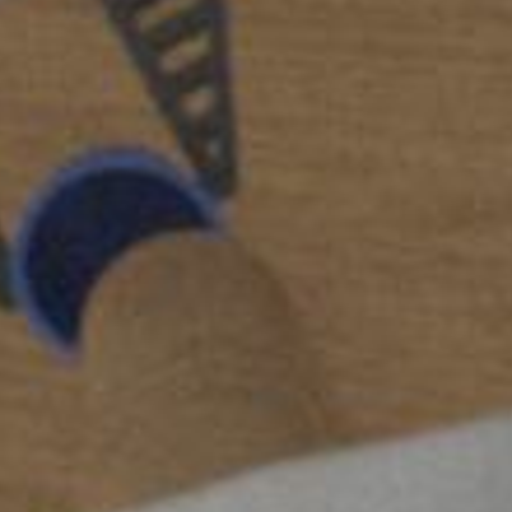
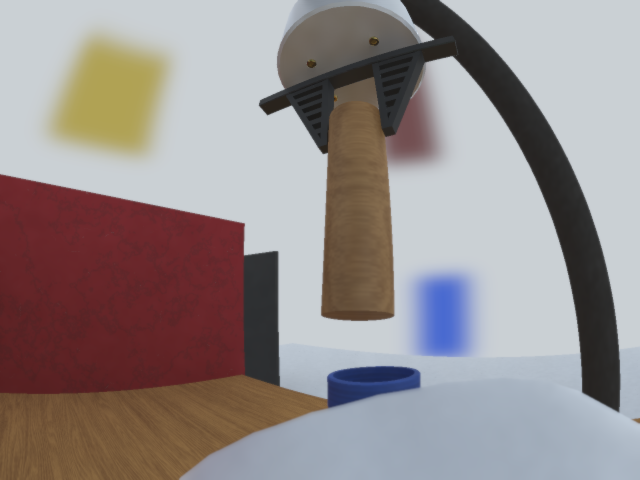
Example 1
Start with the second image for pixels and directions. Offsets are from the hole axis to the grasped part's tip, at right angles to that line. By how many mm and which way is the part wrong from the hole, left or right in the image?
5 mm left
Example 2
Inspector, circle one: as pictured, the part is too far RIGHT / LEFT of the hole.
Left
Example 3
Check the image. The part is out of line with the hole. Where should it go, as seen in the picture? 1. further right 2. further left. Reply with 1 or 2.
1
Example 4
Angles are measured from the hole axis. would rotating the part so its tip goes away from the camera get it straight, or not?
yes
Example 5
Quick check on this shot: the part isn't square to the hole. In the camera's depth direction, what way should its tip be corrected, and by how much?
Away from the camera, 8°
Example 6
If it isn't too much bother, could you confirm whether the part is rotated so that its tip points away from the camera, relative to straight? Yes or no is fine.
No
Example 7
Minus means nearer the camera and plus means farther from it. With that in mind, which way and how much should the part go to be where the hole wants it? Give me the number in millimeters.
-9 mm
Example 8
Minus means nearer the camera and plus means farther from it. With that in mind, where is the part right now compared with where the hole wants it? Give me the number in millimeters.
+9 mm
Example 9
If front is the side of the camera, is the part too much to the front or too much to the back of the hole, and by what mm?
Too much to the back, 9 mm.
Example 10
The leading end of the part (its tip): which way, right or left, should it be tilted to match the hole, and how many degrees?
Right, 3°
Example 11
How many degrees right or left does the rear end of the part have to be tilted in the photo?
3° left.
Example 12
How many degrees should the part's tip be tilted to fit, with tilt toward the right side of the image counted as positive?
3°
